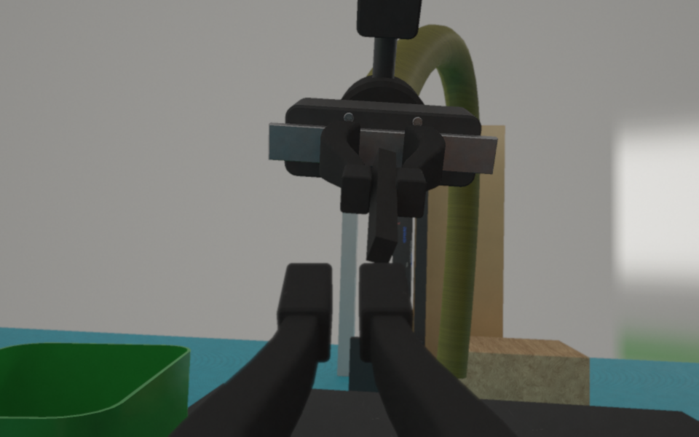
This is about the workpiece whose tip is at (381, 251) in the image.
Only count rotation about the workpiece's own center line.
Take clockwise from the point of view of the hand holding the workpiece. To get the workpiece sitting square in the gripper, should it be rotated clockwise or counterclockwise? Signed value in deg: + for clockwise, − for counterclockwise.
14

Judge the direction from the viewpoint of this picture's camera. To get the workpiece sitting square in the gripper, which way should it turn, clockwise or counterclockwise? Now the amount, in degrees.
14° counterclockwise

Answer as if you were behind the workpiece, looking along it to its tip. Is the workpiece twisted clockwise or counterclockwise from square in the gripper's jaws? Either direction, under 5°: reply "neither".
Counterclockwise

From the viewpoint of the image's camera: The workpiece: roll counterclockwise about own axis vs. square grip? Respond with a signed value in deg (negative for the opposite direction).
-14
